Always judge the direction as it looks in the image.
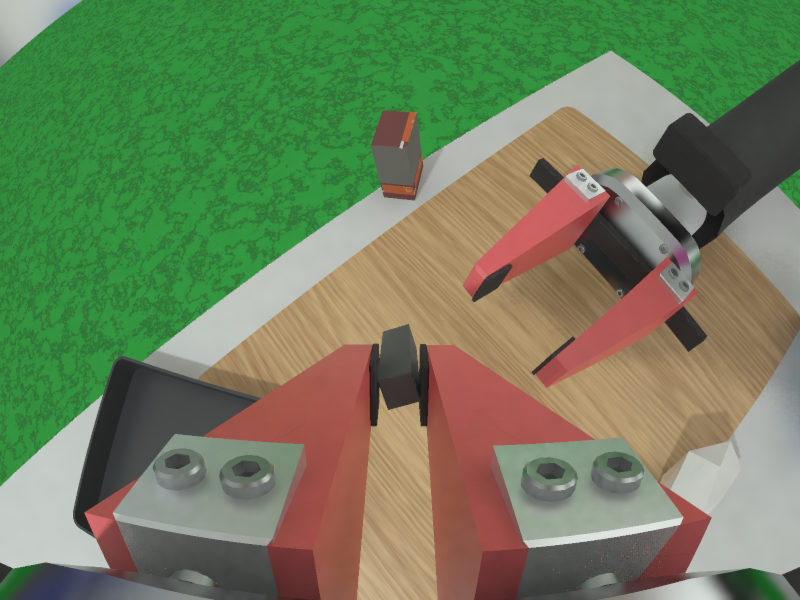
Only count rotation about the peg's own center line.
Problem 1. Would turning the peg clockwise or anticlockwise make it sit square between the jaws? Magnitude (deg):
clockwise, 18 degrees
